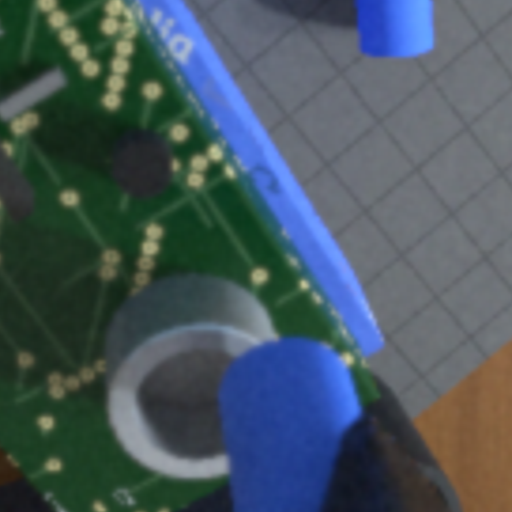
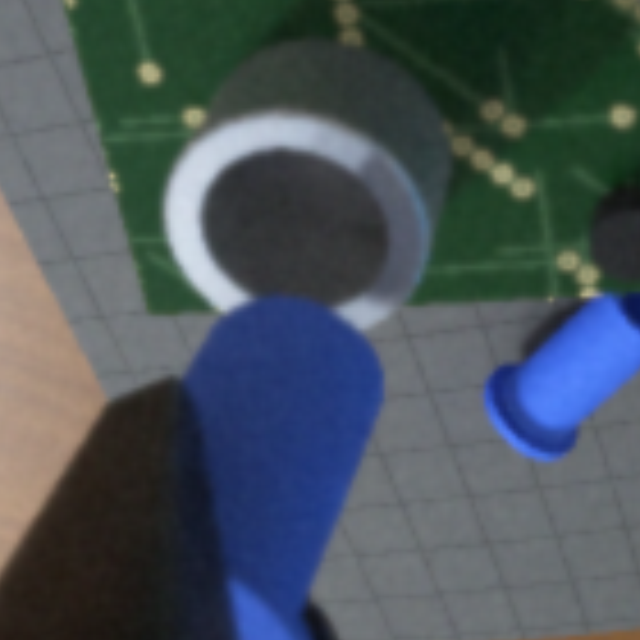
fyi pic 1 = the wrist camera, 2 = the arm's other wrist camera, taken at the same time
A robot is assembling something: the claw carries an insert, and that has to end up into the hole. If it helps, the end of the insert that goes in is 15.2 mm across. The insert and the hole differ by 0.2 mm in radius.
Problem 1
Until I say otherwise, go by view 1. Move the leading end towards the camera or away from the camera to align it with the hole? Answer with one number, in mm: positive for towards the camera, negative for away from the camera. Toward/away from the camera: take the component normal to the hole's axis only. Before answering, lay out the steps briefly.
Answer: View 1: leading end at (285, 393), hole at (199, 406)
View 2: leading end at (292, 376), hole at (293, 232)
Let g be the gap along the axis, d the offset away from view 1's camera, and s the offset to the right in view 1
s ≈ 10.0 mm
In view 1 it looks 0.3 mm out along the axis: 0.55 g + 0.84 d - 0.05 s = 0.3
In view 2 it looks 4.4 mm across the axis (right is positive): -0.98 d + 0.19 s = 4.4
Solving: g = 5.4 mm, d = -2.6 mm
So: -2.6
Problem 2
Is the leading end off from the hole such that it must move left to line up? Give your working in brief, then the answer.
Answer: Leading end at (285, 393), hole at (199, 406)
Gap along the axis ≈ 5.5 mm
Pushed straight in, it lands at (278, 368)
Its miss has a component of 84.8 px right
Scale that way ≈ 8.51 px/mm
Offset = 84.8 / 8.51 = 10.0 mm
So: yes
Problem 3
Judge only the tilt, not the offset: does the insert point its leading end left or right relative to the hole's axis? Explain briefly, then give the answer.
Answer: Leading end at (285, 393)
10 mm back along its center line: (296, 446)
If it were straight, that would be at (299, 442)
The difference has a component of 3.8 px left
At about 9.32 px/mm, that's 3.8 / 9.32 = 0.4 mm
Its rear end leans asin(0.4 / 10) = 2° that way, so its leading end points right
So: right
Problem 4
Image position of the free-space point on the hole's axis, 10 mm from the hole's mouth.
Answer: (208, 454)
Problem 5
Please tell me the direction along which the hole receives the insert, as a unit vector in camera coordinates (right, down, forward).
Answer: [-0.16, -0.29, 0.94]
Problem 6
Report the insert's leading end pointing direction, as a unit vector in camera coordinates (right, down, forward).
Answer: [-0.13, -0.34, 0.93]
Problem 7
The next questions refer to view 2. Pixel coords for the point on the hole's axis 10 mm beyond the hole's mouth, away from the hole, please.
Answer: (263, 302)
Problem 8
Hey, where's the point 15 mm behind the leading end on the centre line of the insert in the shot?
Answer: (238, 488)
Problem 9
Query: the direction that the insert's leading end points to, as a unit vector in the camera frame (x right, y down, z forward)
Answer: [0.31, -0.34, 0.89]
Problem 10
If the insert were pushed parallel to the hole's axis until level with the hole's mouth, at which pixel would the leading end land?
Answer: (307, 337)
